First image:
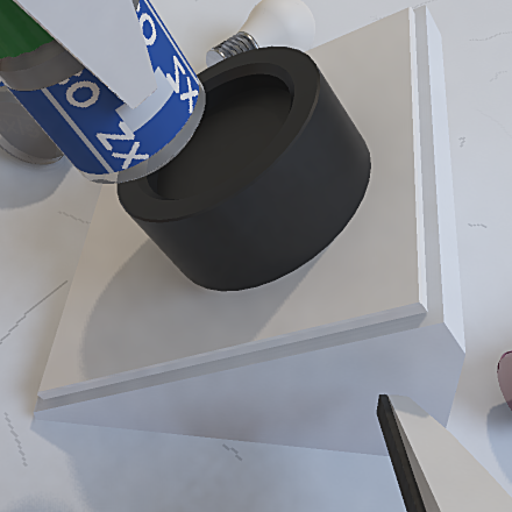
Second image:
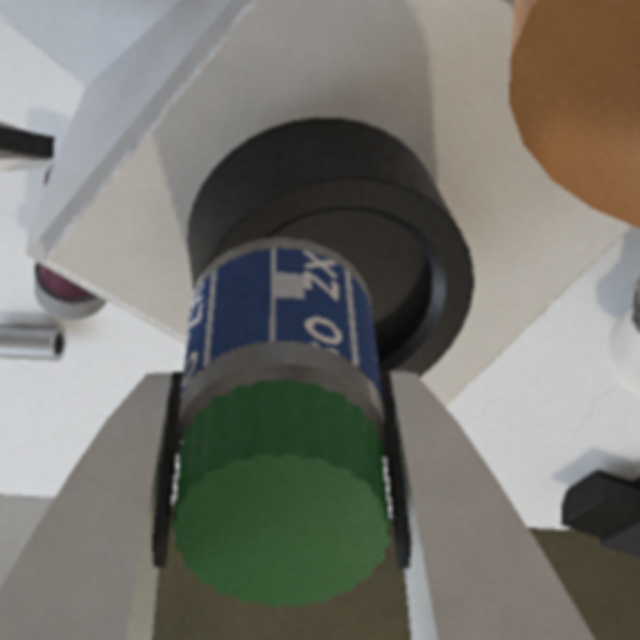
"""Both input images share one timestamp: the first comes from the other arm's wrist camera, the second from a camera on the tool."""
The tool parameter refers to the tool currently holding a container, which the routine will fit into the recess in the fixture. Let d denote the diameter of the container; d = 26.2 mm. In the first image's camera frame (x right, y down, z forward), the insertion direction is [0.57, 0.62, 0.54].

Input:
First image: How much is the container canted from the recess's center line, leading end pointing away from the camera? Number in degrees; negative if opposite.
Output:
8
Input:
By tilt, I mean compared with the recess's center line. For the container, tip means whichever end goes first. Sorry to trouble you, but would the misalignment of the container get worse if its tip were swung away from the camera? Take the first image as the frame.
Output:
Yes
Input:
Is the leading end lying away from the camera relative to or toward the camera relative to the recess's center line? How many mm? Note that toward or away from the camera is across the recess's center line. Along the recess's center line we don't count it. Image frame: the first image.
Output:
13.2 mm toward
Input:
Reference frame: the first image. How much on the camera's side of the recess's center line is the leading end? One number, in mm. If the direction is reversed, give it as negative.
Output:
13.2
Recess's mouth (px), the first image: (211, 128)
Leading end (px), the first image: (143, 132)
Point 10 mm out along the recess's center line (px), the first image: (183, 93)
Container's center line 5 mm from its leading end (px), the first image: (129, 113)
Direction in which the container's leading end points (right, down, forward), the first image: [0.48, 0.58, 0.66]
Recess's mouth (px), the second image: (337, 302)
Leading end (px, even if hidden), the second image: (280, 304)
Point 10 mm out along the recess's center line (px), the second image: (349, 338)
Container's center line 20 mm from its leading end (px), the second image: (280, 397)
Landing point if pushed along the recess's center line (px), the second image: (266, 247)
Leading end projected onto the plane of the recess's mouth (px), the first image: (192, 190)
